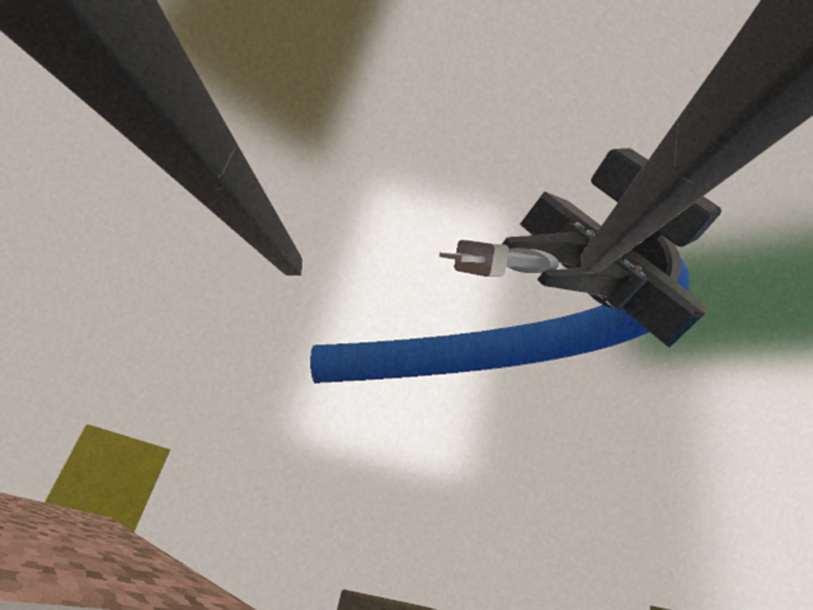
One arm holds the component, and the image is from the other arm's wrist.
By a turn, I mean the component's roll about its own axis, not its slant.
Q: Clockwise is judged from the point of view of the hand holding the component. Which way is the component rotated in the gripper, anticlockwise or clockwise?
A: Clockwise
